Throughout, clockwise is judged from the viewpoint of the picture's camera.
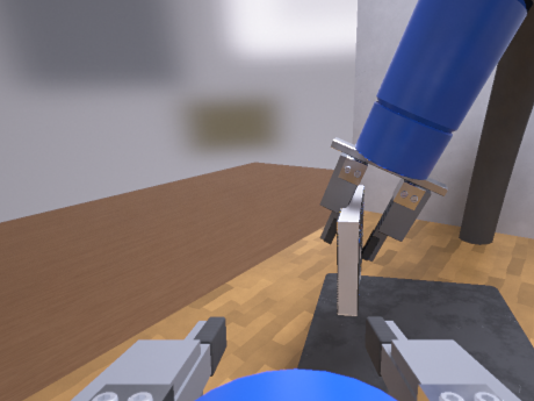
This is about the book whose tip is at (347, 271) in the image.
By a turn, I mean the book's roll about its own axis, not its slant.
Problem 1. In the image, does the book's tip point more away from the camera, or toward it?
toward
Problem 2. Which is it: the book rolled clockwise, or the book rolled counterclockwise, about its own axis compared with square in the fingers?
counterclockwise
